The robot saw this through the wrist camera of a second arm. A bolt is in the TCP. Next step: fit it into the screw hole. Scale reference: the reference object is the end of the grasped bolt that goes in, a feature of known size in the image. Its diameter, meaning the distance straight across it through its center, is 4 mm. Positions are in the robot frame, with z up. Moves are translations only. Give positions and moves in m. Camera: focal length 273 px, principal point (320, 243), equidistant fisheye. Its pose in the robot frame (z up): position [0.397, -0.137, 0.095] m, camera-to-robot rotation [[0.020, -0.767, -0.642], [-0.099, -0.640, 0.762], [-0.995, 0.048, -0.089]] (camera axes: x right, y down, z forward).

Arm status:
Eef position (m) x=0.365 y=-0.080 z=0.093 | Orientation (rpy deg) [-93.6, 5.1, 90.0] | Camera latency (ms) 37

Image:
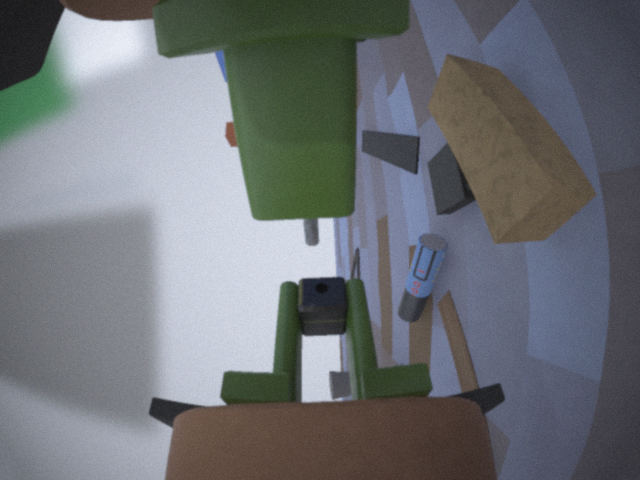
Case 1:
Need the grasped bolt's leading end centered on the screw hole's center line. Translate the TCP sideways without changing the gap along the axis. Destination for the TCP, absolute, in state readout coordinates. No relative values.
x=0.365 y=-0.080 z=0.091

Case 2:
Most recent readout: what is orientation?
[-93.6, 5.1, 90.0]
